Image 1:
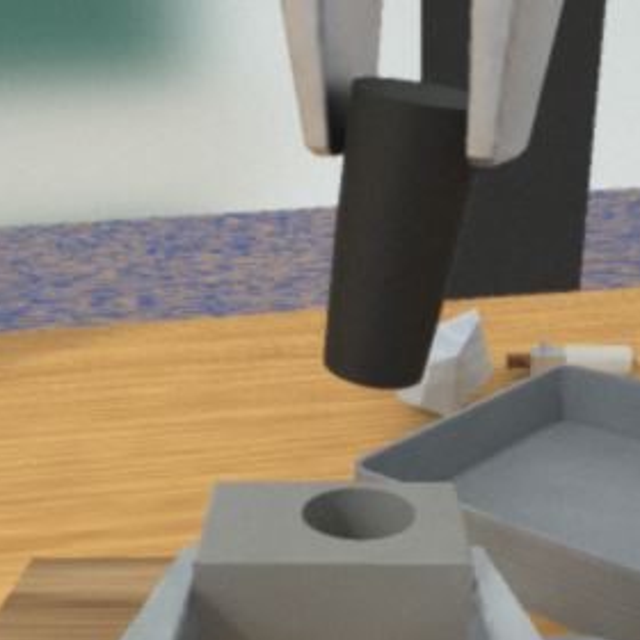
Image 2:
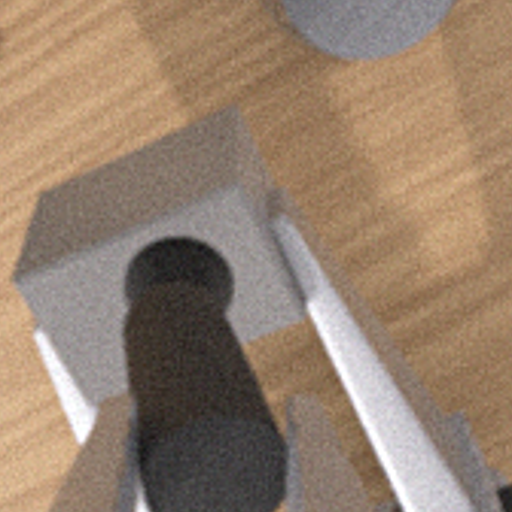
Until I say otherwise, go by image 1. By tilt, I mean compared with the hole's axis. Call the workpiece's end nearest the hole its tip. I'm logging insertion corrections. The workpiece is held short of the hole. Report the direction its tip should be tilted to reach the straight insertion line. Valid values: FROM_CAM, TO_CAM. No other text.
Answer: TO_CAM
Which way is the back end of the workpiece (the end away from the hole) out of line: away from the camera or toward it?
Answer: Toward it
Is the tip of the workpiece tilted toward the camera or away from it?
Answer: away
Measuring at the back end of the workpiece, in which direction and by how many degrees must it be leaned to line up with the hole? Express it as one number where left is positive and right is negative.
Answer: +8.2°
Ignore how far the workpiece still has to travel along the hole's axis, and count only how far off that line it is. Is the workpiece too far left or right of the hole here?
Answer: right
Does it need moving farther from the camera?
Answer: No.
